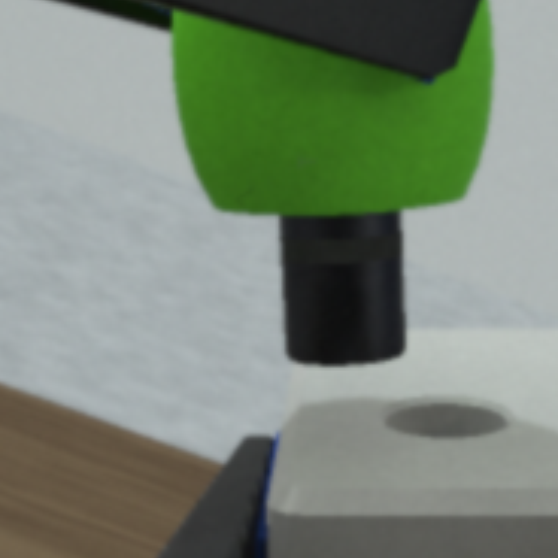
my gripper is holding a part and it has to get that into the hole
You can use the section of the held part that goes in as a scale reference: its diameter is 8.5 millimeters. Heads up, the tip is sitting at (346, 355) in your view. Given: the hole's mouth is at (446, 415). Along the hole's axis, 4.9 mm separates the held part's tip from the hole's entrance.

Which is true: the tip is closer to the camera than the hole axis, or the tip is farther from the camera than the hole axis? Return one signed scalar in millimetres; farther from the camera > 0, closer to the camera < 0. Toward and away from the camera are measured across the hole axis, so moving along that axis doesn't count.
-1

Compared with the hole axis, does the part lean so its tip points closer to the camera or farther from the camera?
Closer

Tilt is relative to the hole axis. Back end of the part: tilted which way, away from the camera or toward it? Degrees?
Away from the camera, 6°
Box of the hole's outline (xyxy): [385, 397, 507, 435]
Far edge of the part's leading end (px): (348, 344)
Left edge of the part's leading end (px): (288, 357)
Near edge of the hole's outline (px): (447, 435)
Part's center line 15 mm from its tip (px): (337, 140)
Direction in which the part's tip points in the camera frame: [0.04, 1.00, 0.08]
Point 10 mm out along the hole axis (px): (446, 278)
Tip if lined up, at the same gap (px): (446, 349)
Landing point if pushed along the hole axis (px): (346, 422)
